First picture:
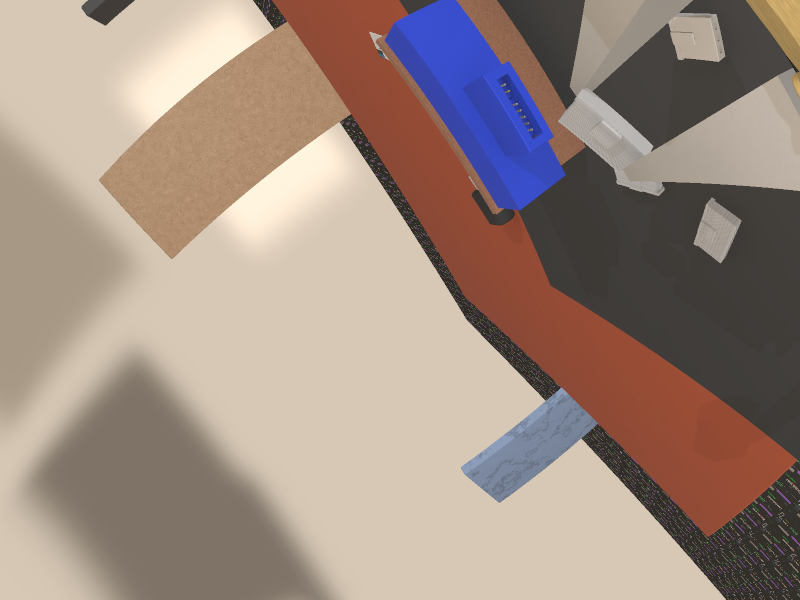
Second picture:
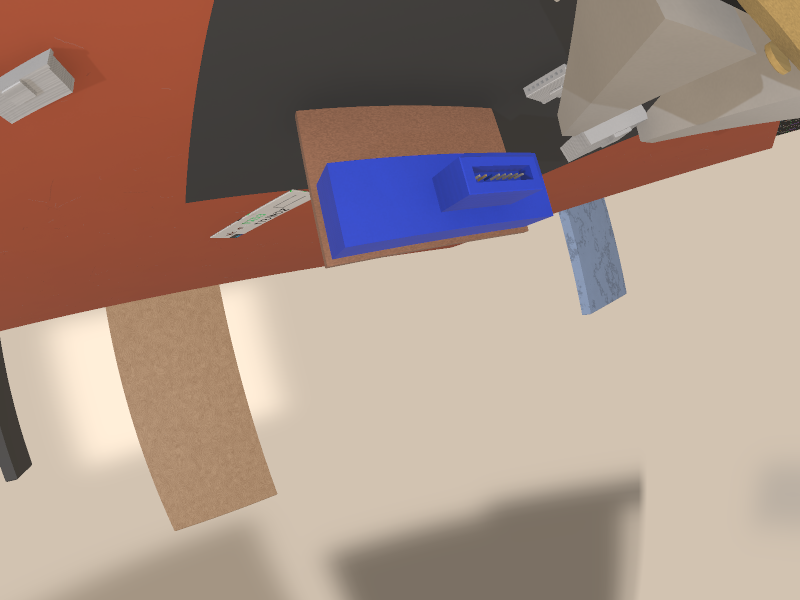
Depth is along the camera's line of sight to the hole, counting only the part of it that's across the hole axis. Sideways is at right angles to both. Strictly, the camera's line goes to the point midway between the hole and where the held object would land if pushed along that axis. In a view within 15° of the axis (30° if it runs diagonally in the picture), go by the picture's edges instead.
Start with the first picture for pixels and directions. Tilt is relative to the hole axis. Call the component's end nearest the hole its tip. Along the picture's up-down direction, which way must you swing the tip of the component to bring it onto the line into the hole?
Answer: Upward
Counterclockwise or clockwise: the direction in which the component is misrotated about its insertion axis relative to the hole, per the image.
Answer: counterclockwise
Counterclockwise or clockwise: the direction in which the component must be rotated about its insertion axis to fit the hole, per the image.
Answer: clockwise
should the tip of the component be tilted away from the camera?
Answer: no
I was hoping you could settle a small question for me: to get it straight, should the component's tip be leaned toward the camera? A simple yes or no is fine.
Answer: Yes
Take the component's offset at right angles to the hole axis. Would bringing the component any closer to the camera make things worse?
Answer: No
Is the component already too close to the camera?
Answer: No
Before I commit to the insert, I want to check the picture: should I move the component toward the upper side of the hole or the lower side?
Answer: Move it toward the upper side in the picture.
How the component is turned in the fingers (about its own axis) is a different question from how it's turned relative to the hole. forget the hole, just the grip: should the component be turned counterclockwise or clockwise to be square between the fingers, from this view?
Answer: clockwise
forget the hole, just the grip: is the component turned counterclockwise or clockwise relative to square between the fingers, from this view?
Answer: counterclockwise
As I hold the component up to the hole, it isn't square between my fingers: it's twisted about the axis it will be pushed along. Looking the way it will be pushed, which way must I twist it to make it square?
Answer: Clockwise
